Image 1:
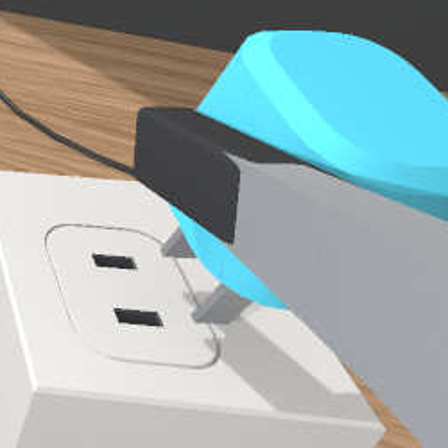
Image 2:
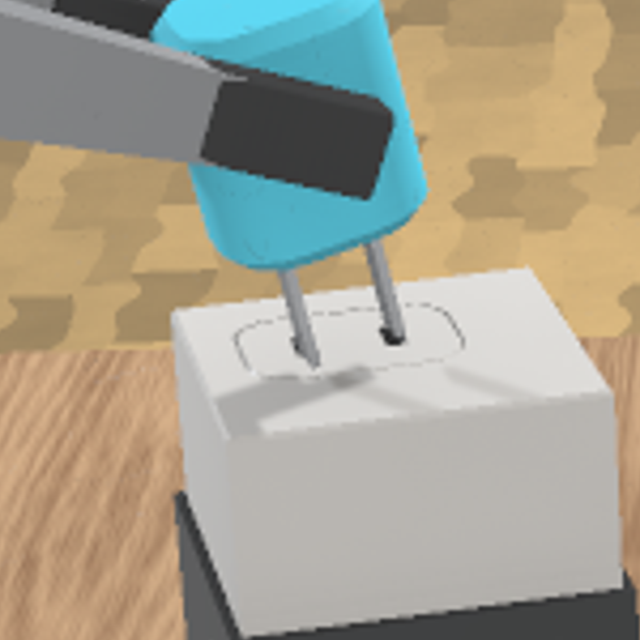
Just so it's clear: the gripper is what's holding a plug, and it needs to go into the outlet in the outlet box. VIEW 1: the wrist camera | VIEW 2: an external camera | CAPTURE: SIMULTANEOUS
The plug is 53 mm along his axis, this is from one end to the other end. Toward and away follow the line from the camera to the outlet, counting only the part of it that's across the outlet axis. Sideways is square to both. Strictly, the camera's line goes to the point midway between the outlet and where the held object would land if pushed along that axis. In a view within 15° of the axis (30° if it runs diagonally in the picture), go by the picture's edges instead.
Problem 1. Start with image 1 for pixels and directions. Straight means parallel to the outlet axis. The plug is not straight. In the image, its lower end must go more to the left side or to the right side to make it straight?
right

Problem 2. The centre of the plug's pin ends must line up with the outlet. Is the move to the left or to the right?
left

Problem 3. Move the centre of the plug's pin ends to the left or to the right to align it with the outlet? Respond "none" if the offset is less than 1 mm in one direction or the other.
left

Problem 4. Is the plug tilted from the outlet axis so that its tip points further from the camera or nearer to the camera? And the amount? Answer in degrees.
6.4 deg further

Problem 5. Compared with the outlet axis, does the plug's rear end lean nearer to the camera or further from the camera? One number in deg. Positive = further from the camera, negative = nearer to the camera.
-6.4

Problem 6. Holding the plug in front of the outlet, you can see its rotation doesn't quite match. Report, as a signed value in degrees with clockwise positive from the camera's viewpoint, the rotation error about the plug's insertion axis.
-5.9 degrees
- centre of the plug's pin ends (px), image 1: (192, 286)
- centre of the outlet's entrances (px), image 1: (125, 288)
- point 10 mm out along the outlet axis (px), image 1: (139, 251)
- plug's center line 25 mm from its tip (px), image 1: (262, 209)
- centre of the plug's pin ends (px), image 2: (353, 344)
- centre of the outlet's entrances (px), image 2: (348, 340)
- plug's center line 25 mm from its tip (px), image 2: (310, 185)
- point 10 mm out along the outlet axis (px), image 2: (344, 274)
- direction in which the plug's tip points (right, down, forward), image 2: [0.23, 0.82, 0.53]
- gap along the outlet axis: 3.3 mm
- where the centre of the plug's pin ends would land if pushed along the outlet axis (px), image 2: (354, 367)
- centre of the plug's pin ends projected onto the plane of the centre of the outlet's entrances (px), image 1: (186, 298)
